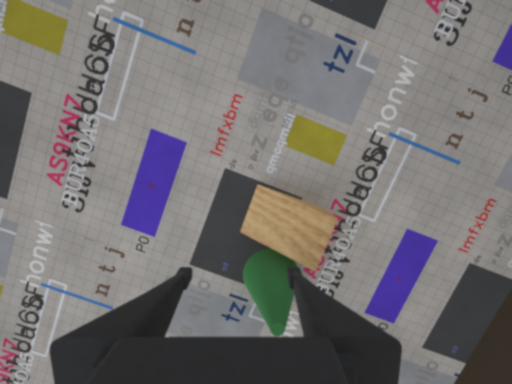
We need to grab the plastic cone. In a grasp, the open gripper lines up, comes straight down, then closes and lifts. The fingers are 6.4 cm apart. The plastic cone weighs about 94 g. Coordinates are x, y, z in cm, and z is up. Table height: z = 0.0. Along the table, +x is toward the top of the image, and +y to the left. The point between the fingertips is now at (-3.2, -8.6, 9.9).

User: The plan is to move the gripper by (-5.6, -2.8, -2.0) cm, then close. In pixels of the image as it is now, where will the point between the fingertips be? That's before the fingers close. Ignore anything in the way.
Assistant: (277, 325)

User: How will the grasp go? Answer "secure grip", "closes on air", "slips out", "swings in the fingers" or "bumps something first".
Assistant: secure grip
